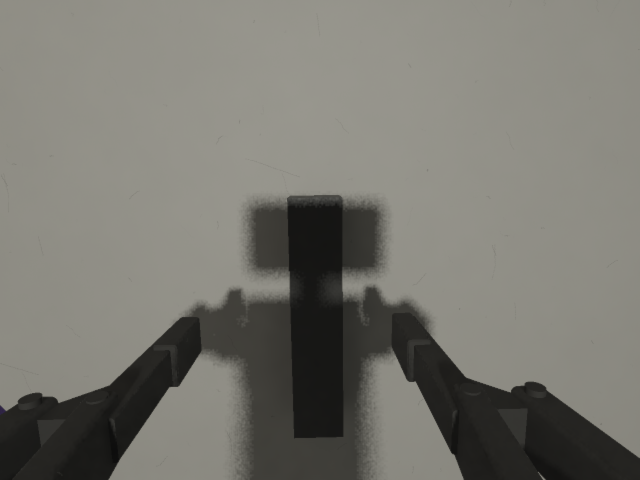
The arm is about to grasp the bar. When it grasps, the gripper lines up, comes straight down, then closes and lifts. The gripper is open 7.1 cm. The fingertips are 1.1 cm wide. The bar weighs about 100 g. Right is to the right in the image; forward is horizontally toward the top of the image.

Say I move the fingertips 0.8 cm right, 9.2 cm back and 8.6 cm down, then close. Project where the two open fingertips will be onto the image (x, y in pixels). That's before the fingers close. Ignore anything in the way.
(260, 417) and (373, 414)

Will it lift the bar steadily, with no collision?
Yes.
